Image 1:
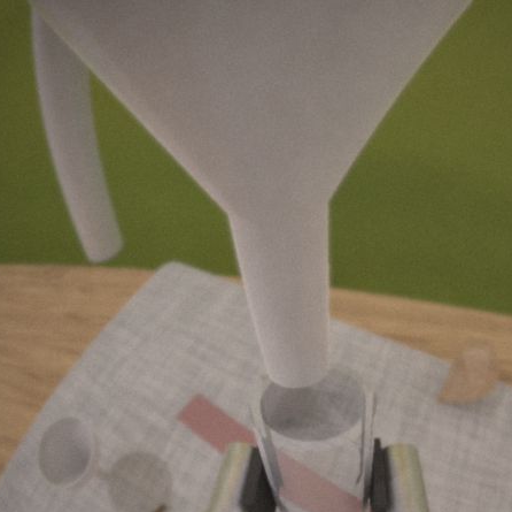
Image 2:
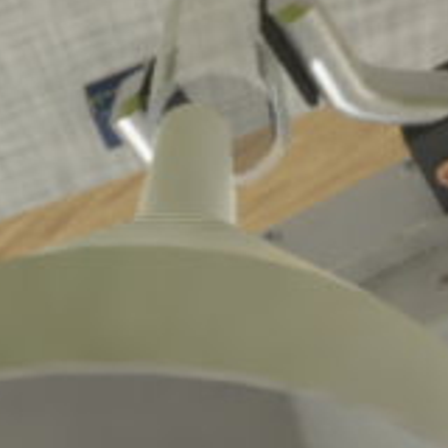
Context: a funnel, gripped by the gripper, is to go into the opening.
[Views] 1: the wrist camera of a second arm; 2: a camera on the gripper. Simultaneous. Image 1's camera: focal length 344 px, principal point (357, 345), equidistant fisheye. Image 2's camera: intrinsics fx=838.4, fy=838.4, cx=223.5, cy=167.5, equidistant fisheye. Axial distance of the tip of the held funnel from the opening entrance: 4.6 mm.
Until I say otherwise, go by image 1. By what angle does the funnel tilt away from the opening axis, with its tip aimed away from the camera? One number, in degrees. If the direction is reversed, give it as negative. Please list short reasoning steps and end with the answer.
Tip at (298, 366)
50 mm back along its center line: (266, 15)
If it were straight, that would be at (283, 16)
The difference has a component of 2.4 px nearer to the camera
At about 2.65 px/mm, that's 2.4 / 2.65 = 0.9 mm
Its back end leans asin(0.9 / 50) = 1° that way, so its tip points further from the camera
Answer: 1

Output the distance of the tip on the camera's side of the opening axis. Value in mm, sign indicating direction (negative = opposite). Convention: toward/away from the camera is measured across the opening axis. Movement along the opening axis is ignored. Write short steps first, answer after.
Image 1: tip at (298, 366), opening at (312, 400)
Image 2: tip at (193, 135), opening at (218, 127)
Let g be the gap along the axis, d the offset away from image 1's camera, and s the offset to the right in image 1
s ≈ -1.7 mm
In image 1 it looks 5.5 mm out along the axis: 0.73 g + 0.69 d + 0.01 s = 5.5
In image 2 it looks 1.0 mm out along the axis: 0.48 g - 0.66 d - 0.59 s = 1.0
Solving: g = 4.5 mm, d = 3.3 mm
Answer: -3.3

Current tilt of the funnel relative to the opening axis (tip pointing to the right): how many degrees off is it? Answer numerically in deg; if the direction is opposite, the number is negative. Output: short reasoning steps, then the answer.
Tip at (298, 366)
50 mm back along its center line: (266, 15)
If it were straight, that would be at (283, 16)
The difference has a component of 17.6 px to the left
At about 8.7 px/mm, that's 17.6 / 8.7 = 2.0 mm
Its back end leans asin(2.0 / 50) = 2° that way, so its tip points to the right
Answer: 2

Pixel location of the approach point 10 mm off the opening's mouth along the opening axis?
(308, 349)

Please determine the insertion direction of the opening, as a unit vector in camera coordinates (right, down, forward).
[-0.02, 0.83, 0.56]

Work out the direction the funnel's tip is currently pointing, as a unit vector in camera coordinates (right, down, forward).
[0.02, 0.81, 0.58]

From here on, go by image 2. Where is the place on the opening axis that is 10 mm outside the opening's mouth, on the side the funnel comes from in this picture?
(218, 163)

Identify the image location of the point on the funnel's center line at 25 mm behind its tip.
(184, 249)

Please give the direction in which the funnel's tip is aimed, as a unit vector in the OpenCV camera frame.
[0.01, -0.55, 0.83]

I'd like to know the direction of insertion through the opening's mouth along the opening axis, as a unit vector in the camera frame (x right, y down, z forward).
[-0.01, -0.52, 0.86]

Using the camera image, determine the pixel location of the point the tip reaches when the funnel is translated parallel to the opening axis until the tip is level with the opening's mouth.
(194, 119)

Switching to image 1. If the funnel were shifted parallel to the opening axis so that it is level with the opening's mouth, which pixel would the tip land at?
(301, 388)

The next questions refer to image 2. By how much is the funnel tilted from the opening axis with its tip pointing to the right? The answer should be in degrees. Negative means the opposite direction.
1

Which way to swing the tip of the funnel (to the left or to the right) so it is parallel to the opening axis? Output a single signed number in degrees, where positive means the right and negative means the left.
-1
